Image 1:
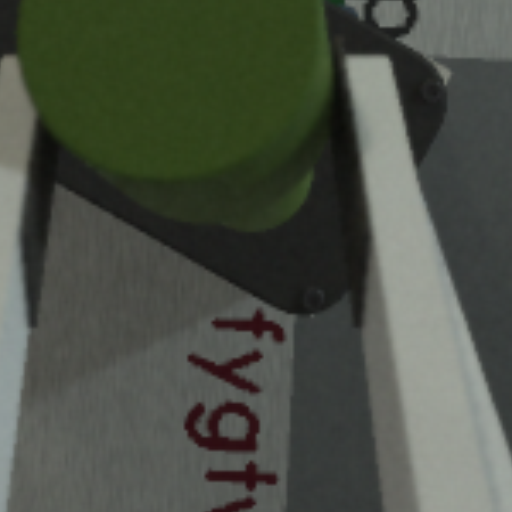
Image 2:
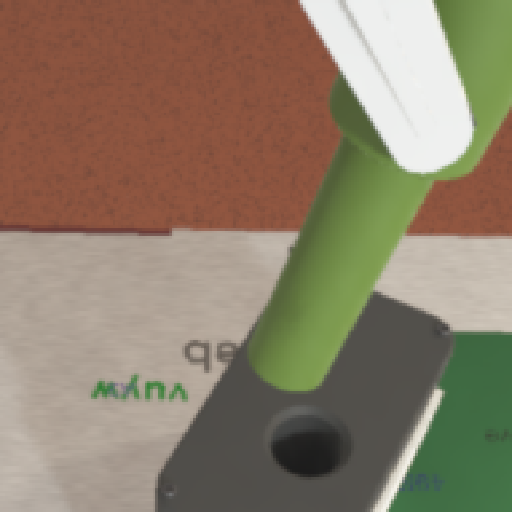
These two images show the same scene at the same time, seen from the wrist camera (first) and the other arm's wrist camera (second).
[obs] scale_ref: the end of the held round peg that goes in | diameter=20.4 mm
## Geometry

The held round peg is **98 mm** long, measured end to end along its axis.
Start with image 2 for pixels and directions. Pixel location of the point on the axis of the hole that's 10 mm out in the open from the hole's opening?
(314, 421)
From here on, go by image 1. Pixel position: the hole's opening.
(231, 89)
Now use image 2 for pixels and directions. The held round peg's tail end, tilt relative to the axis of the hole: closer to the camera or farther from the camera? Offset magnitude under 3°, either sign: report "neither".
Farther
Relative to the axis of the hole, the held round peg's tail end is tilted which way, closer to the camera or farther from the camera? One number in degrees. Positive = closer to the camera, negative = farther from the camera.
-11
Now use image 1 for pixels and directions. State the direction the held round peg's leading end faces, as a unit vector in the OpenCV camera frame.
[0.12, 0.26, 0.96]
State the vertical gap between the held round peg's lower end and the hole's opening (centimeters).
3.87
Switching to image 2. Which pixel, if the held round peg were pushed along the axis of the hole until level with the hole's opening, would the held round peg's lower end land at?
(267, 449)
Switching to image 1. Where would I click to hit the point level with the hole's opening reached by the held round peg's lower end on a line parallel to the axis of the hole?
(243, 151)
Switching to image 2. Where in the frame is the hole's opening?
(308, 442)
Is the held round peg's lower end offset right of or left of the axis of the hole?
Left
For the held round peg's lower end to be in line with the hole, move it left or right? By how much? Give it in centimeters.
1.09 cm right
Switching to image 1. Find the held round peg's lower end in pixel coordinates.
(251, 170)
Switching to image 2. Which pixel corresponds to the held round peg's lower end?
(286, 361)
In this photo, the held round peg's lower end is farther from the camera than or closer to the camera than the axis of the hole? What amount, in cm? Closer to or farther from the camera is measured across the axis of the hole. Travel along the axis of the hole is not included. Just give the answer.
0.55 cm closer
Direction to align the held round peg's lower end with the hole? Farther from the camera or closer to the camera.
Farther
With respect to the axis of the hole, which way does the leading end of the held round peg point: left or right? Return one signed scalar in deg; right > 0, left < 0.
-11
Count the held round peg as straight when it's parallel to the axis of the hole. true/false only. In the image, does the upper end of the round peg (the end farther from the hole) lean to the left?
false
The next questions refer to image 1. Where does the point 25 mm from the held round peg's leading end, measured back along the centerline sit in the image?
(236, 145)
